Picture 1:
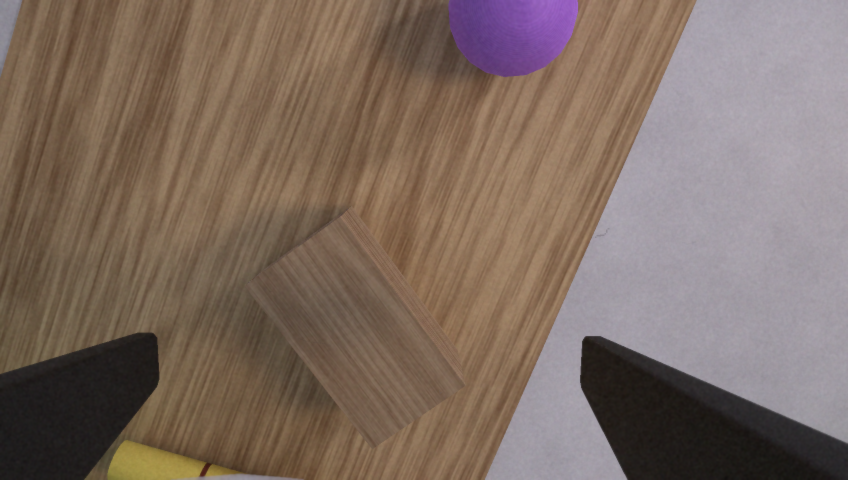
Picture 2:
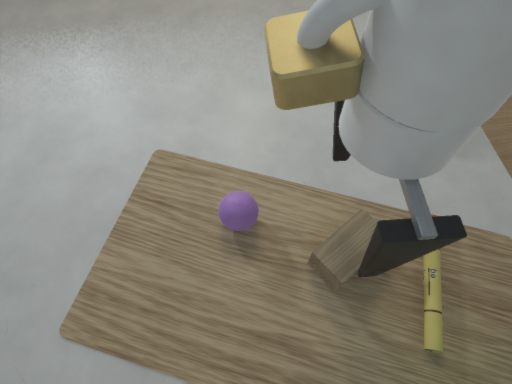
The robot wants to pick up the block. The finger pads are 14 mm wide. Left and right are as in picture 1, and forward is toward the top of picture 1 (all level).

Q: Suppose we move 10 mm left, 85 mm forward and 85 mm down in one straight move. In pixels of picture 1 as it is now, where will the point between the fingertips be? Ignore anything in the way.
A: (358, 56)

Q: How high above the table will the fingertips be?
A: 10 mm

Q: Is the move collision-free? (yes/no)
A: no

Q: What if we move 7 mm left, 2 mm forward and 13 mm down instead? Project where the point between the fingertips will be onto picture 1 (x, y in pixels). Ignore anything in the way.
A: (349, 334)

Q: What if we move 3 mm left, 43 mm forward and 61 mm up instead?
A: (311, 217)
